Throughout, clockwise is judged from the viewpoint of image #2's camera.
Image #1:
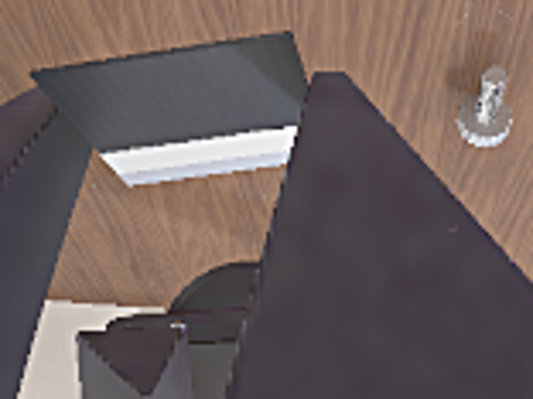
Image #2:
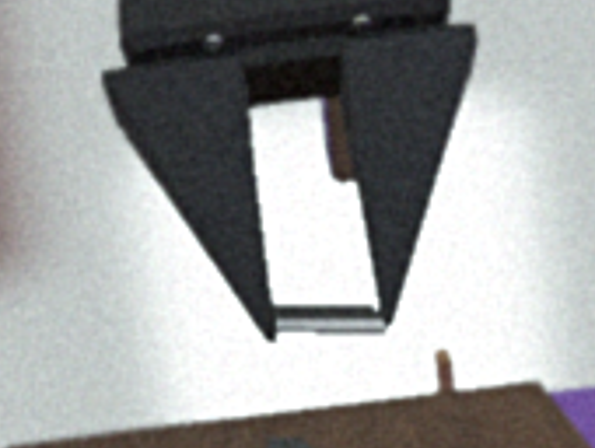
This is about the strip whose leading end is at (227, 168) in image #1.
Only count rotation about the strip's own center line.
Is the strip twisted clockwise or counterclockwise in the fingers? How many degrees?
Clockwise, 8.7 deg

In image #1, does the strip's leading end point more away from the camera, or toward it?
Away

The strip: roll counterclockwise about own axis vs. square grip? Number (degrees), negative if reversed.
-8.7
